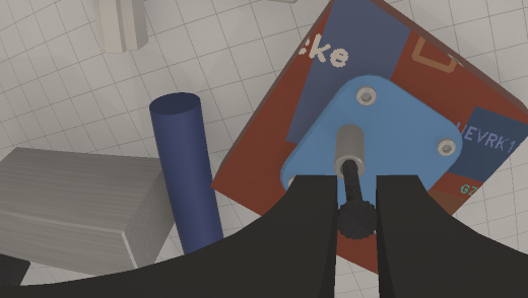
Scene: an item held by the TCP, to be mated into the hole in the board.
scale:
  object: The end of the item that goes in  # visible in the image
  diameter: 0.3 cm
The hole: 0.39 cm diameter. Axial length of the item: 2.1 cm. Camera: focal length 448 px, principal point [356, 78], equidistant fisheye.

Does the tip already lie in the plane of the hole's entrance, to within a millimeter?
yes
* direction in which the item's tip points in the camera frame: [-0.08, -0.29, 0.95]
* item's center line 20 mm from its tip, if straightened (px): [347, 228]

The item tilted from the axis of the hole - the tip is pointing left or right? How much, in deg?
left, 4°

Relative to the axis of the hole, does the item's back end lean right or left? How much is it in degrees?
right, 4°
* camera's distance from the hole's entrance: 9.4 cm

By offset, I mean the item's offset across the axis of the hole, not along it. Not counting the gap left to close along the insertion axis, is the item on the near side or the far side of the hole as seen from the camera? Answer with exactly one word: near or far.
near

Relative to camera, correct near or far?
Far
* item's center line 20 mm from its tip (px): [357, 219]
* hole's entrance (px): [349, 169]
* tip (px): [349, 165]
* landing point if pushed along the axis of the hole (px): [349, 164]
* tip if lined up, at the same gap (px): [349, 170]

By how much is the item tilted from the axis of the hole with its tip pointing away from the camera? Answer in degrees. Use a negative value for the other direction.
+6
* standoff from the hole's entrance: 0.3 mm
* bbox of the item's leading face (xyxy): [342, 158, 356, 171]
